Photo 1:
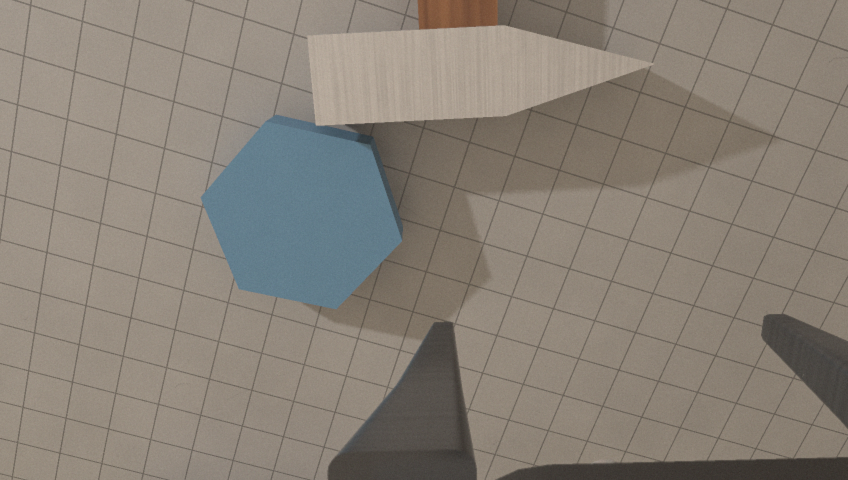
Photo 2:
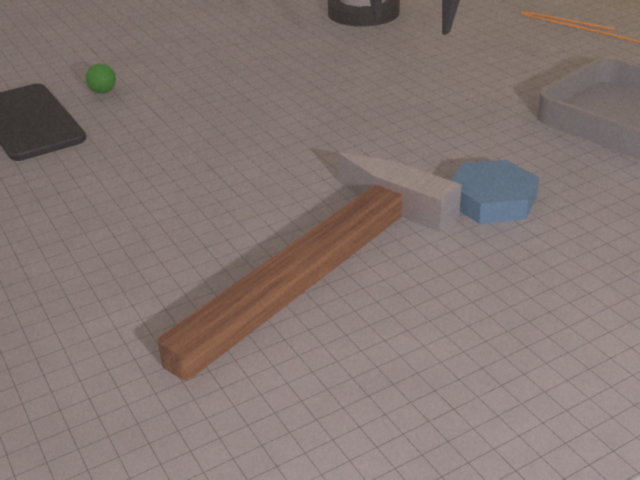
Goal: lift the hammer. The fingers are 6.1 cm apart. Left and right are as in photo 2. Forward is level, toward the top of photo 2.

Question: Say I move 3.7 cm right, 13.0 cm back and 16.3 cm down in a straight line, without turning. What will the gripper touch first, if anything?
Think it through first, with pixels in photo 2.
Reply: Path of the gripper's tip: (410, 25) to (470, 293)
Height above the table: 13.4 cm to -2.9 cm
After 13.7 cm, a finger hits the hammer at (411, 184).
Answer: The hammer
